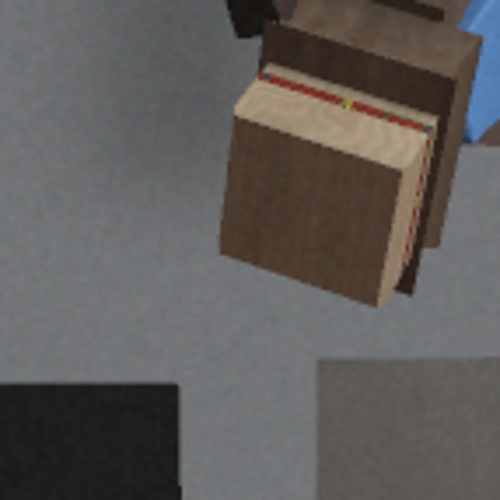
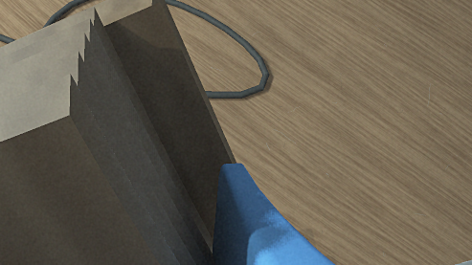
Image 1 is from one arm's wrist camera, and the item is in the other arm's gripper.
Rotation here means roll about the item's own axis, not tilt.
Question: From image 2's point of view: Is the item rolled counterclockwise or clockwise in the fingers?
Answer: counterclockwise
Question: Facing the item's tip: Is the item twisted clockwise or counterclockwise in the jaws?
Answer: clockwise
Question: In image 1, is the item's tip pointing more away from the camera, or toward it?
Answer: toward
